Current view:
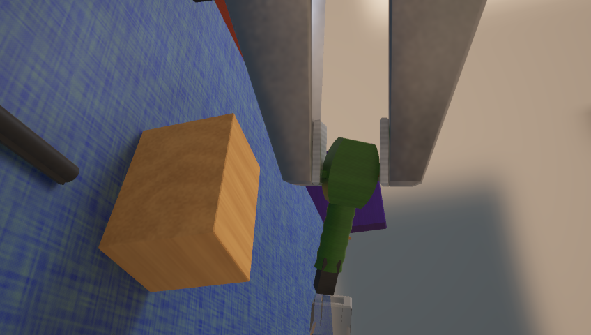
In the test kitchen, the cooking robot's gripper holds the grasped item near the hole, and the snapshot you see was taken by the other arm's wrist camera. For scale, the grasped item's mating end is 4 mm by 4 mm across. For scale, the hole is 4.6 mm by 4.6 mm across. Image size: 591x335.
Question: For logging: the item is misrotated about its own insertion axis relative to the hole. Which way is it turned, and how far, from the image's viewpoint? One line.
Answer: counterclockwise 18.2 degrees

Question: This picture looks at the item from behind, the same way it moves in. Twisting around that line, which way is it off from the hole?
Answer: Counterclockwise.

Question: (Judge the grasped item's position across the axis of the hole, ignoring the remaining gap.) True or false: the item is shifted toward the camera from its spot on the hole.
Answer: False

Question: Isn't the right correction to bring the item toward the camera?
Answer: Yes

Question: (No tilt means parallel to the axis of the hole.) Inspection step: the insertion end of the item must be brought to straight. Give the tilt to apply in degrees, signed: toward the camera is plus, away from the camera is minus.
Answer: 8.4°

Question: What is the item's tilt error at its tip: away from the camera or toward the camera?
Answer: The tip is off by 8.4° away from the camera.

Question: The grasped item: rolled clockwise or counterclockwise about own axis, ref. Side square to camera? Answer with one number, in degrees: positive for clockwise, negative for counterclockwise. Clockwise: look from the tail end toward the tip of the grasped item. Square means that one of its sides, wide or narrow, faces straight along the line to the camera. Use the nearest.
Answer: -17.7

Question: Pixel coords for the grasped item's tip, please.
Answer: (323, 290)

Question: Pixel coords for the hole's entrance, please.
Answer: (332, 299)

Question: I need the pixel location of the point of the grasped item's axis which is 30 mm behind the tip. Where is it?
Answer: (351, 164)

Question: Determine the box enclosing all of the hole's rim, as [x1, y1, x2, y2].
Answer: [321, 295, 343, 303]

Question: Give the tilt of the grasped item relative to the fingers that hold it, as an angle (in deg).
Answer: 15.9 degrees

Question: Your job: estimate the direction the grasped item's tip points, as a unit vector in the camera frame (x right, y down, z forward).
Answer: [-0.20, 0.97, 0.12]

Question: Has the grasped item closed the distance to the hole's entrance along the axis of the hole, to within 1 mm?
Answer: Yes

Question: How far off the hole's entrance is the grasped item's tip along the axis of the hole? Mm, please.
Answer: 1.0 mm

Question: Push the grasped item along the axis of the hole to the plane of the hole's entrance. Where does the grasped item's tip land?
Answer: (322, 295)

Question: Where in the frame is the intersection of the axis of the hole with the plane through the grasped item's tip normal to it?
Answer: (332, 294)
